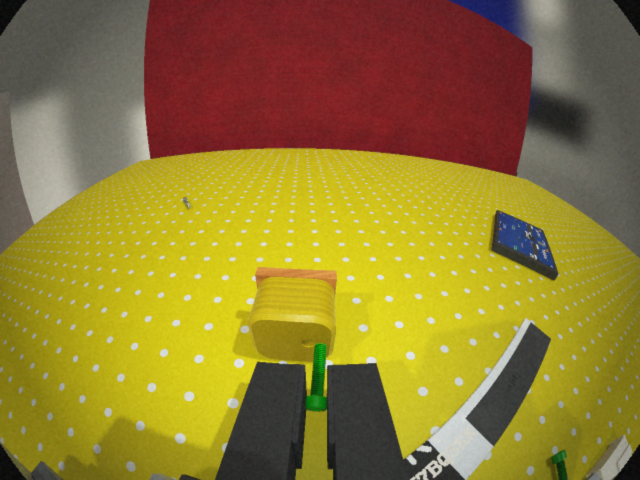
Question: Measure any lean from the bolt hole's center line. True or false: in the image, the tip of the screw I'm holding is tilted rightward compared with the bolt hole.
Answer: True

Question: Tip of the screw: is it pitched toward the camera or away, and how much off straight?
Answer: Toward, 5.8°

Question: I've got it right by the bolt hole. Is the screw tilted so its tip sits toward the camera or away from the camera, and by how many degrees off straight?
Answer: Tip toward the camera, 5.8°

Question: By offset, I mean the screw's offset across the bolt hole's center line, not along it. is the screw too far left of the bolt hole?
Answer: no

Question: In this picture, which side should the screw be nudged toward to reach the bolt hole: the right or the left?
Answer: It should be nudged toward the left.

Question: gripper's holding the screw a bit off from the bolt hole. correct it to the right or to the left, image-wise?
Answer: to the left
